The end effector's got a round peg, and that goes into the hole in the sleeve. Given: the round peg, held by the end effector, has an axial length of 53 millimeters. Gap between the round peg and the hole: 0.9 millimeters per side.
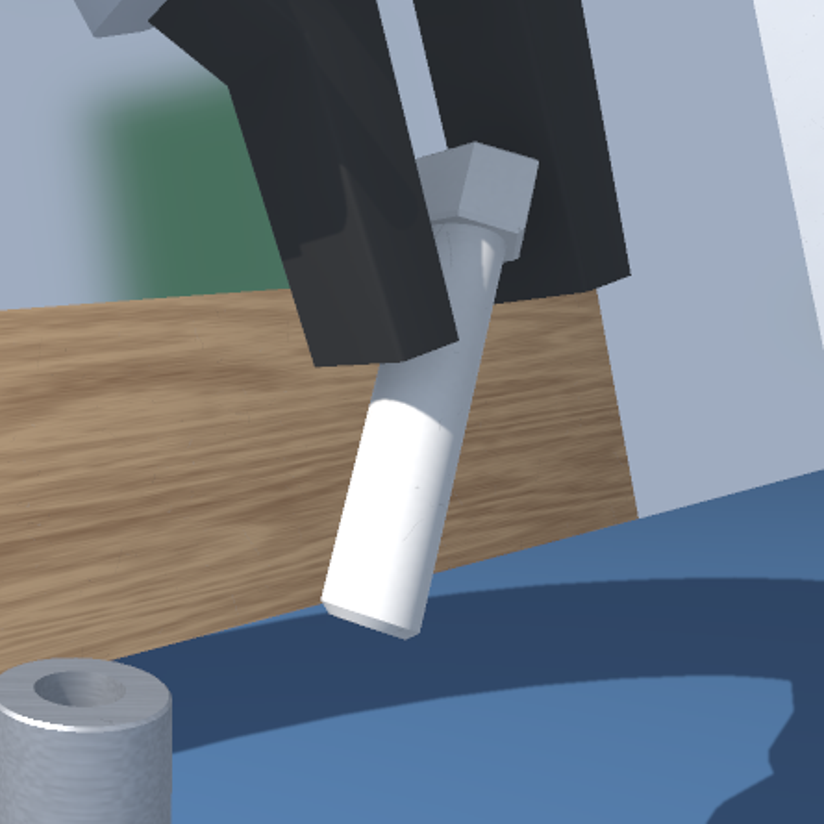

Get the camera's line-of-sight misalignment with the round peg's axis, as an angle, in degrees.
89

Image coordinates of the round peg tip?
(366, 626)

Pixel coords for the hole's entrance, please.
(79, 688)

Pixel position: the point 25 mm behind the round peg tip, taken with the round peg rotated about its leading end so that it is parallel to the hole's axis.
(364, 385)

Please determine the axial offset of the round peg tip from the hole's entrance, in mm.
12

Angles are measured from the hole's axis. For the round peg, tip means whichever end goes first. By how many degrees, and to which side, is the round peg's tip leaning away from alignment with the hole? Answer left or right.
15 degrees, left

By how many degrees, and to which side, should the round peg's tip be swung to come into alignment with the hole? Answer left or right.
15 degrees, right

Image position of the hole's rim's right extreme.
(125, 693)

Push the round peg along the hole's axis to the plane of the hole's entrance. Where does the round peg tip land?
(367, 748)

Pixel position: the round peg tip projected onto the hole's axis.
(81, 586)

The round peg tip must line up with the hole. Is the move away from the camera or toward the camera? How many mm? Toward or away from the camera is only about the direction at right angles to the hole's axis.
8 mm away

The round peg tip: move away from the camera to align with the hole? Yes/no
yes

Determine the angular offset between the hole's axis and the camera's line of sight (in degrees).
69

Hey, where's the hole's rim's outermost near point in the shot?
(70, 706)

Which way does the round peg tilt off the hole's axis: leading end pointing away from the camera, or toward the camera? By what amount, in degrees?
11° toward

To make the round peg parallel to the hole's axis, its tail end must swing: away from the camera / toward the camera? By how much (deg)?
11° toward
